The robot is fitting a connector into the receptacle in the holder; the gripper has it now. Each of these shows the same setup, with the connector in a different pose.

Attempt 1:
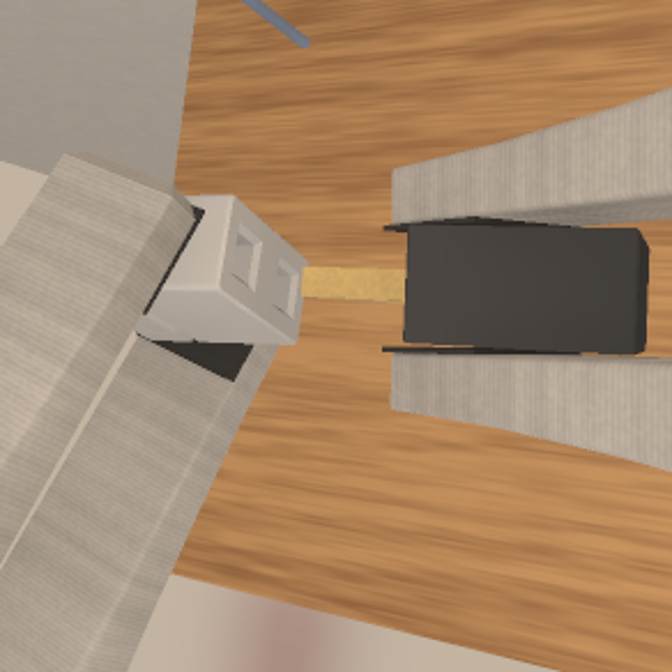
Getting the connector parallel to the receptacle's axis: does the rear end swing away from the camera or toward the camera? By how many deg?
Toward, 4°

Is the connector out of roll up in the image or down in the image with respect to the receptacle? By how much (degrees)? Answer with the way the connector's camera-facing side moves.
Down, 16°

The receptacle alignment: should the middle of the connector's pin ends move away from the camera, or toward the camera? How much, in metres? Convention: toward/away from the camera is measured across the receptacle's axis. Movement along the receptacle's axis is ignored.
Toward, 0.0021 m

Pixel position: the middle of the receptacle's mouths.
(267, 273)

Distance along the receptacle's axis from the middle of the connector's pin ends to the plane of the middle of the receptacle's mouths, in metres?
0.0066 m

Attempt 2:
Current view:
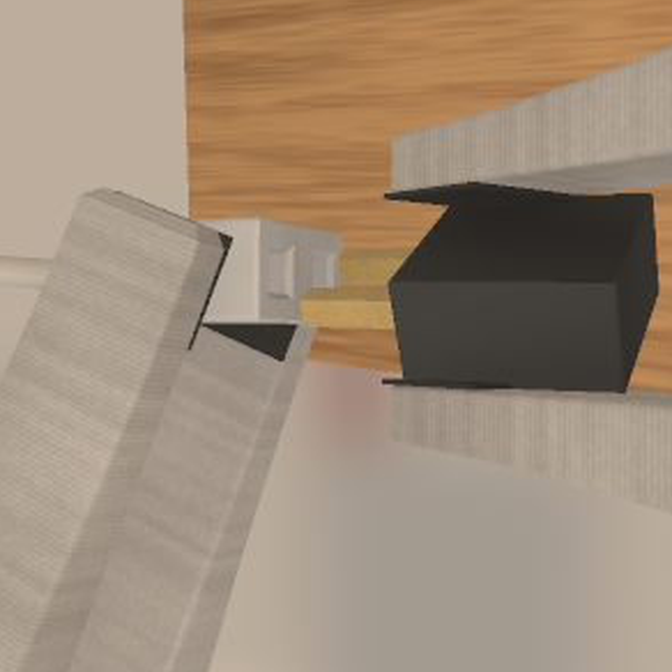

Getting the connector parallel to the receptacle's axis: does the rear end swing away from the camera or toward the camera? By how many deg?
0°

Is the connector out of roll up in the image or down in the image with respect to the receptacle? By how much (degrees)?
Down, 28°

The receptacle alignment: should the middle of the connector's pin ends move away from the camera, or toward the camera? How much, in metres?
Toward, 0.0027 m

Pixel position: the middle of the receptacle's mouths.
(303, 274)

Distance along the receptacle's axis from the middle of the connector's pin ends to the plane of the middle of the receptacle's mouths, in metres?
0.0019 m
